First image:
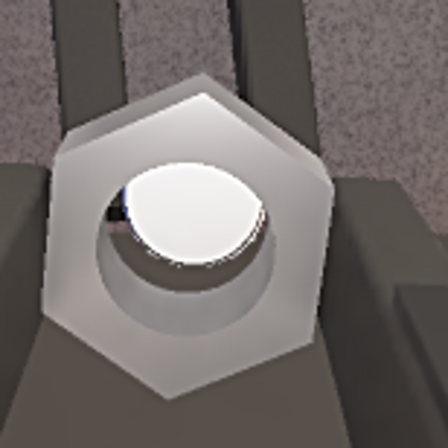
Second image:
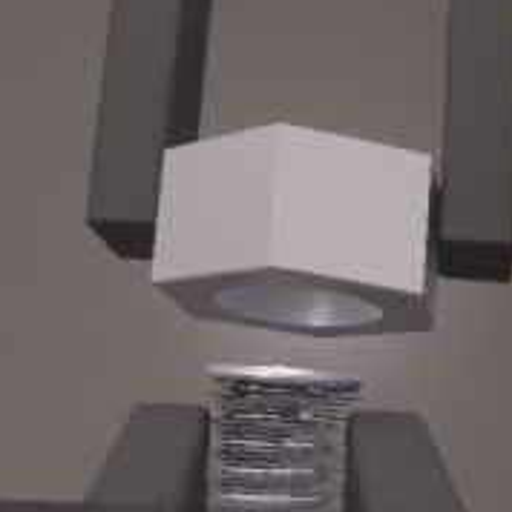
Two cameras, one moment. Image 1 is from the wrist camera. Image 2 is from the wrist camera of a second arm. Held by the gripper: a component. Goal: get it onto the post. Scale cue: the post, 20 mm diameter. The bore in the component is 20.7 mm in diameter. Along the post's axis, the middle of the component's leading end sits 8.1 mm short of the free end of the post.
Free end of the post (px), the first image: (194, 196)
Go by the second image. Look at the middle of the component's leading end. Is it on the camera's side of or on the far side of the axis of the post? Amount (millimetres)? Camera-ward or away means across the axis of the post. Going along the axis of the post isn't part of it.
2 mm to the far side
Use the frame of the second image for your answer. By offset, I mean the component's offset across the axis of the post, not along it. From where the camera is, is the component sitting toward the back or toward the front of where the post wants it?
back
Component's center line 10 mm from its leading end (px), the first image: (186, 235)
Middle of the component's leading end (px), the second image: (297, 307)
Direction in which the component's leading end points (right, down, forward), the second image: [-0.10, 0.99, -0.02]
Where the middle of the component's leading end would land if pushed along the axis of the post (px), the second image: (292, 372)
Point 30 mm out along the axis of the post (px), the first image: (194, 224)
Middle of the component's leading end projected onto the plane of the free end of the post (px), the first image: (187, 208)
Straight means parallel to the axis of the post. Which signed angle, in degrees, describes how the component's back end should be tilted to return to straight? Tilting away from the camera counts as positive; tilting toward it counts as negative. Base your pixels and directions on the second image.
-7°
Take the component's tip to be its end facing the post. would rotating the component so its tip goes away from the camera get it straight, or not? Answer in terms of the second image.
yes
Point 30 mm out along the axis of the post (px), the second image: (301, 130)
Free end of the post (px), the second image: (284, 371)
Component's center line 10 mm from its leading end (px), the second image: (304, 229)
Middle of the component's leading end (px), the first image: (187, 215)
